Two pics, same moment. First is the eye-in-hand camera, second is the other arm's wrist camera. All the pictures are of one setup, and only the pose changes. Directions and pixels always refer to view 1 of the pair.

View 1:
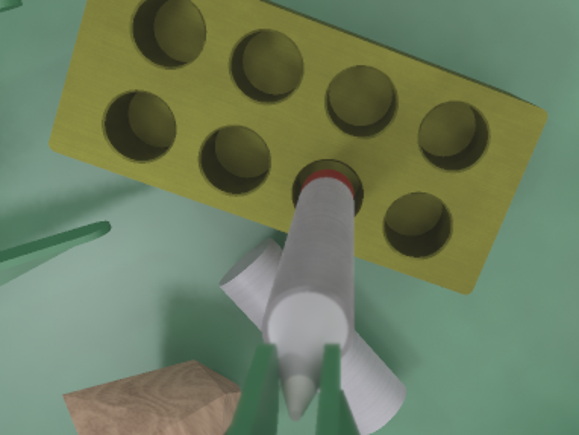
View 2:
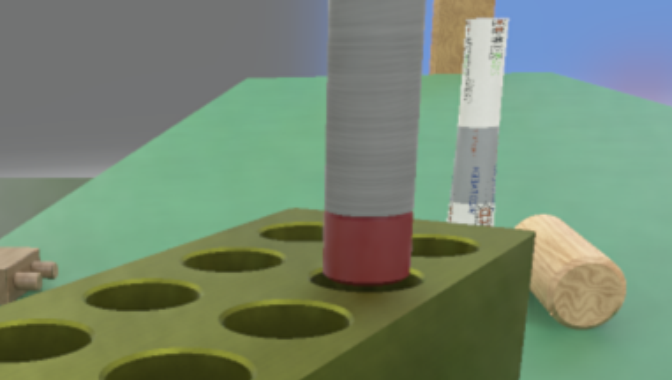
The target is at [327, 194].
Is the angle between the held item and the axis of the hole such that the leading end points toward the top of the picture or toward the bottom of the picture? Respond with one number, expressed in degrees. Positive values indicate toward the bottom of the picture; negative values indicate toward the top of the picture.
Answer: 0

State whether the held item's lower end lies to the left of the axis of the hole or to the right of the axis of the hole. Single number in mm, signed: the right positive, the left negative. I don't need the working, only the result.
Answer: 0.0

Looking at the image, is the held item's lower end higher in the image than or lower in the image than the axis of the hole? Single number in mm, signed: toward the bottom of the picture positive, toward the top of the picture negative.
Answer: 0.0

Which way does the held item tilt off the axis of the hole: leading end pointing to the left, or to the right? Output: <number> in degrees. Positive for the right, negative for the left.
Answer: 0

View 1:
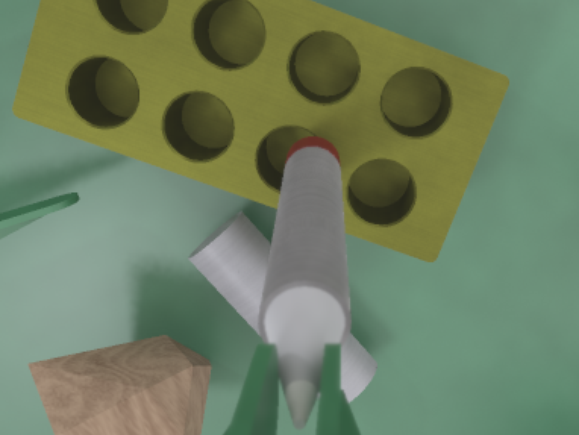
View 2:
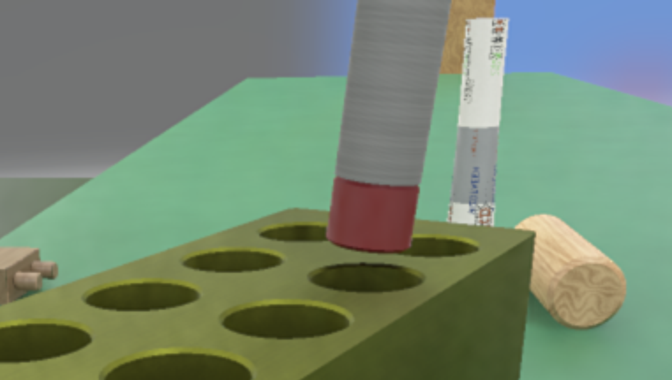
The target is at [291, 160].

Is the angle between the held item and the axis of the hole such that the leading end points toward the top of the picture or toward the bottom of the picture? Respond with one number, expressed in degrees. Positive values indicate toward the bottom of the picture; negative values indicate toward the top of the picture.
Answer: -6

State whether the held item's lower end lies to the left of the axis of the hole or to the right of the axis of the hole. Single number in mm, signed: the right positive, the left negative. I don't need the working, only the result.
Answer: 7.8

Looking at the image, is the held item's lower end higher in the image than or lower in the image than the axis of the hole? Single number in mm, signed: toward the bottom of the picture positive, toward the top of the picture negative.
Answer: -0.6

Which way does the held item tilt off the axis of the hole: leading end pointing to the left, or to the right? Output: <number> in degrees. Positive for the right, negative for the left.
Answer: -2

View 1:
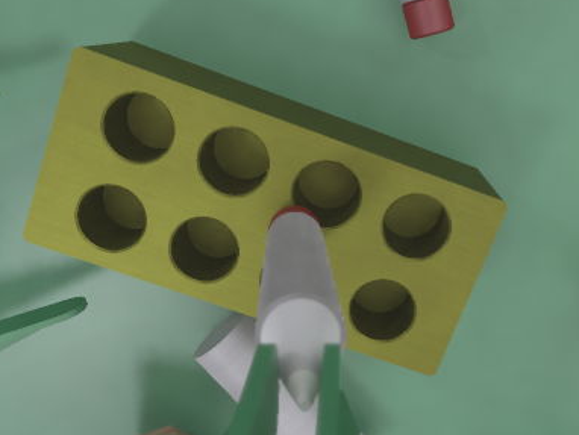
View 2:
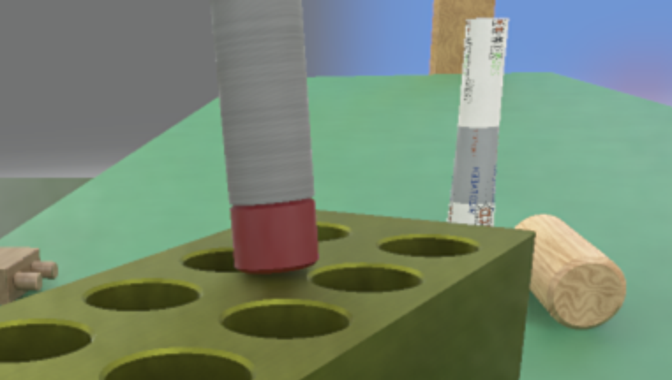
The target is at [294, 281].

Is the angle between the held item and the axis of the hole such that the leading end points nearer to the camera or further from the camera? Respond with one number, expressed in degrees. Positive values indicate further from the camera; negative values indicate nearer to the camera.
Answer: 7

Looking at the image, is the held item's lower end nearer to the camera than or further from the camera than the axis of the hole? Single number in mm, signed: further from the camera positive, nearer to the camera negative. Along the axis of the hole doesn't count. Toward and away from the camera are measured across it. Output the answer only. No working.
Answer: -18.1

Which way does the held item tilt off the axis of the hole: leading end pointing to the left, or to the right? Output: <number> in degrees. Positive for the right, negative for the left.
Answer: -4

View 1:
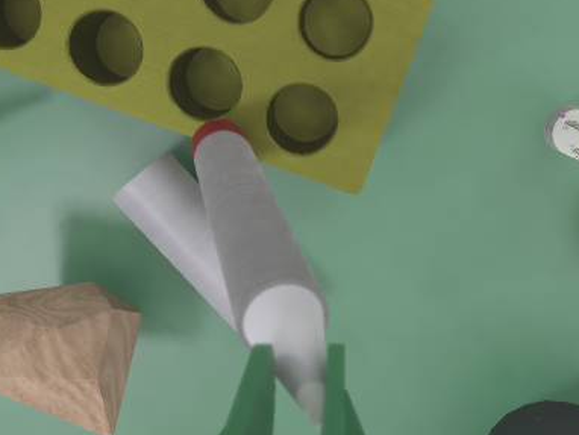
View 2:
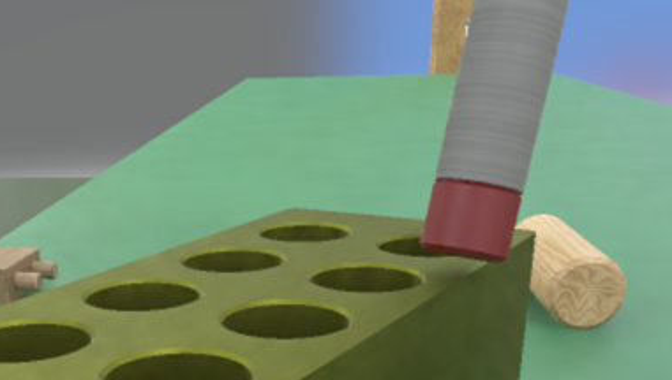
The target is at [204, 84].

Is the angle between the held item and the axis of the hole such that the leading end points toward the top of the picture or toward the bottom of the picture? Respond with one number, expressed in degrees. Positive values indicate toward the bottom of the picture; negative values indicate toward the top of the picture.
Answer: -9

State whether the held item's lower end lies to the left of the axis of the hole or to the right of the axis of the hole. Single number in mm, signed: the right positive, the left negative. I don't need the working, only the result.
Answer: 4.5

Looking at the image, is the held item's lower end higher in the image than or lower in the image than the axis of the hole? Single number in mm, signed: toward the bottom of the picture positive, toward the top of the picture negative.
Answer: 18.8

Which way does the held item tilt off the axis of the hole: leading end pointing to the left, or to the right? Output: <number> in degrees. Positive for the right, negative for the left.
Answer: -16
